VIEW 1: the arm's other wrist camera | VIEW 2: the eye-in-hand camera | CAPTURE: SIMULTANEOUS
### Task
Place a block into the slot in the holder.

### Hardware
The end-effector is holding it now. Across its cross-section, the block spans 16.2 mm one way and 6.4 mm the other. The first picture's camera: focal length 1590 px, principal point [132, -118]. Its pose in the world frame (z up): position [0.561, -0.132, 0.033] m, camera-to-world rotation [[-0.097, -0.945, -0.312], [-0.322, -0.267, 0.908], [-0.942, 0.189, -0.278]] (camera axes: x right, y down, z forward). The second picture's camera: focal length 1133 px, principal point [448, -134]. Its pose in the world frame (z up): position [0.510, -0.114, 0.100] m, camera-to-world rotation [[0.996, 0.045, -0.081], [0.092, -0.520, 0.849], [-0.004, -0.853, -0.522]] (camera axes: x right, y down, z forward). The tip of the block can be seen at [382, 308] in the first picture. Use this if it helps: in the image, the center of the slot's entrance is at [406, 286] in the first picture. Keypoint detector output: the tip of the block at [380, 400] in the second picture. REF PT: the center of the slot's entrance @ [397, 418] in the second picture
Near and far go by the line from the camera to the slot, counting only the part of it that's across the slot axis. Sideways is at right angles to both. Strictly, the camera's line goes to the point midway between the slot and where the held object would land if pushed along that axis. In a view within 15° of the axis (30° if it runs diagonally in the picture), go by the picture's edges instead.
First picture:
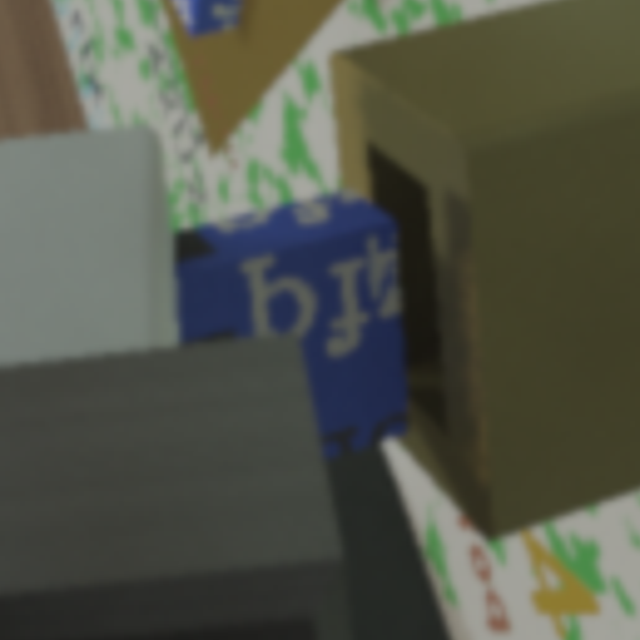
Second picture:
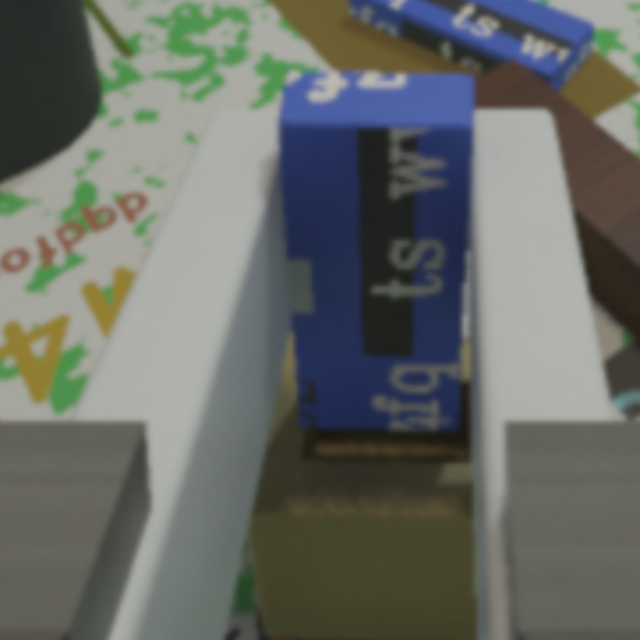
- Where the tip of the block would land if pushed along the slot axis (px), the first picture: [401, 302]
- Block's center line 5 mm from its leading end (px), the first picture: [318, 326]
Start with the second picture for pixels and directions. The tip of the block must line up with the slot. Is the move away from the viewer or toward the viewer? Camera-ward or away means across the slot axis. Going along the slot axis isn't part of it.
Toward
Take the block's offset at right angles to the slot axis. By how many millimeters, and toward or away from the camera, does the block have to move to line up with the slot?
1.2 mm toward the camera.
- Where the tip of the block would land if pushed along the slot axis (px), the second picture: [380, 409]
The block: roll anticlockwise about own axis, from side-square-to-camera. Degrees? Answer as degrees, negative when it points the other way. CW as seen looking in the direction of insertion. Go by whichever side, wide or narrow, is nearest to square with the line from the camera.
-3
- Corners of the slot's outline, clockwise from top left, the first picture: [365, 138], [428, 187], [448, 439], [386, 373]
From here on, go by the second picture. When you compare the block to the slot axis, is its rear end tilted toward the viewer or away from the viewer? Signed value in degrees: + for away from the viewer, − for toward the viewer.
-1
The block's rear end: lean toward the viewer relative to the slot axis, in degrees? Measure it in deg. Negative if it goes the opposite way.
1
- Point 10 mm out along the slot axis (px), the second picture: [394, 359]
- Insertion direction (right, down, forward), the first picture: [0.94, -0.19, 0.28]
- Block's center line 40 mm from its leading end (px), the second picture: [378, 127]
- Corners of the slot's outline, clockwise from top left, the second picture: [312, 377], [487, 380], [488, 463], [300, 460]
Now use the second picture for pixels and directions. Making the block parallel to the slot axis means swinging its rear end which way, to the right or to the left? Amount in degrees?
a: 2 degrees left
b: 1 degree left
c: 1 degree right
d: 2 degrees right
a
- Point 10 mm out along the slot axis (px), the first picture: [276, 323]
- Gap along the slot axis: 1.6 mm
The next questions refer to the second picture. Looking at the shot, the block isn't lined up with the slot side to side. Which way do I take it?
Right
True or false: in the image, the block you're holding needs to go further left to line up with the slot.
False
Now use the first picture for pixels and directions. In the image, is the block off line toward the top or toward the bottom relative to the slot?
Toward the bottom
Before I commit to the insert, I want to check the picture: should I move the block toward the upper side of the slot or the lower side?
Move it toward the upper side in the picture.
